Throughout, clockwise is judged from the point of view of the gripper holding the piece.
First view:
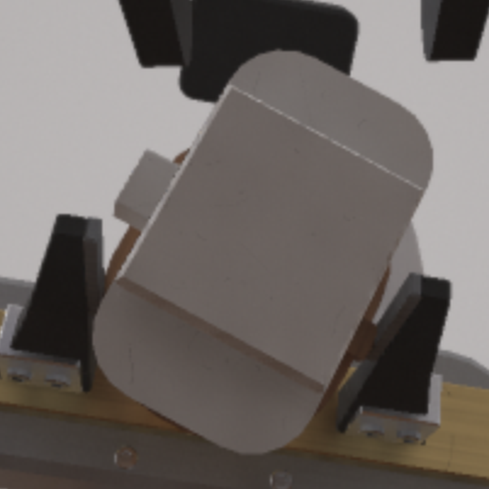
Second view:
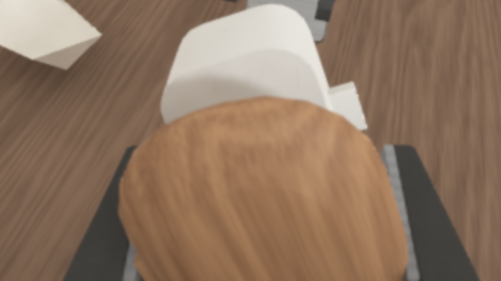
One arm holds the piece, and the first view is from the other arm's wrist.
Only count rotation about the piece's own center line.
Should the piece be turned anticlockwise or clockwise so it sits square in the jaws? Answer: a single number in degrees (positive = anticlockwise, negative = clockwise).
-18.9
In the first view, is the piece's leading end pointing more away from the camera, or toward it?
toward
